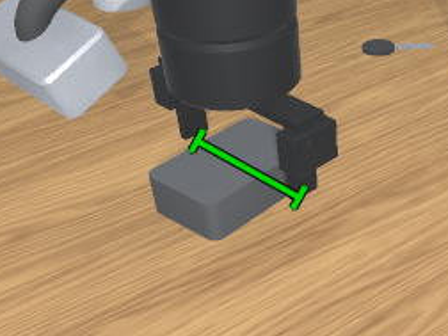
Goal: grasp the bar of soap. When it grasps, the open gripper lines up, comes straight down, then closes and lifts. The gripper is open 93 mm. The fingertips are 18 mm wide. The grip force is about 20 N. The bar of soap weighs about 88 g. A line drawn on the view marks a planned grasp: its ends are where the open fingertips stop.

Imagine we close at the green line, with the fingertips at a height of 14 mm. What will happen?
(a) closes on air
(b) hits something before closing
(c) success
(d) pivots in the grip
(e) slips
c
